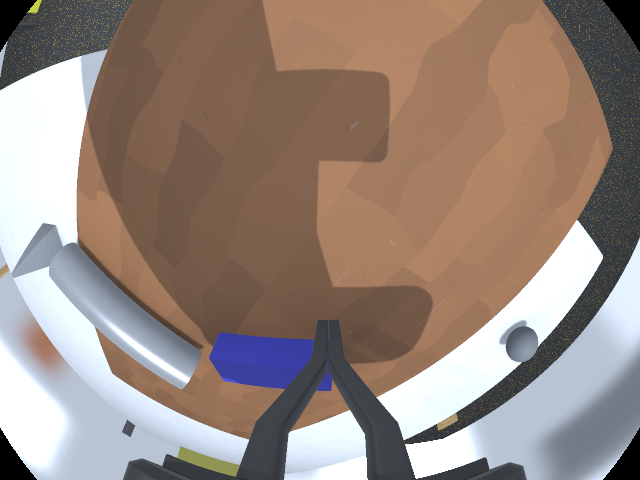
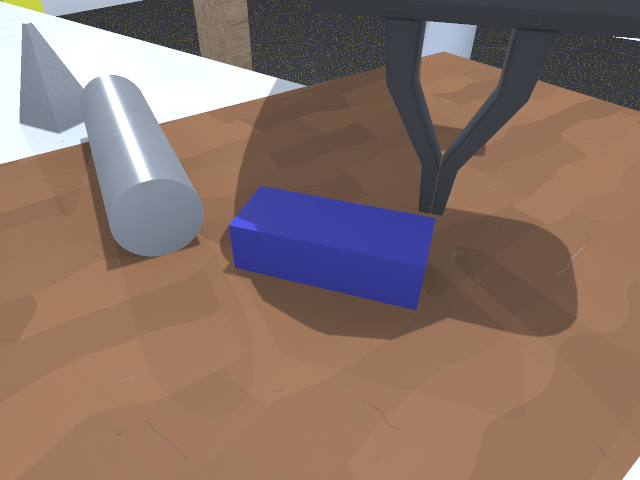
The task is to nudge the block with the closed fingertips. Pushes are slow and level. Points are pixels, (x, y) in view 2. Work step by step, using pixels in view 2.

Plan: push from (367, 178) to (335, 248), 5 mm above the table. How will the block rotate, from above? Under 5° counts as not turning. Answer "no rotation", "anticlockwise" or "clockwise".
Center of mass: (332, 243)
The line of the push goes through the center of mass.
That leaves almost no lever to turn it.
Answer: no rotation
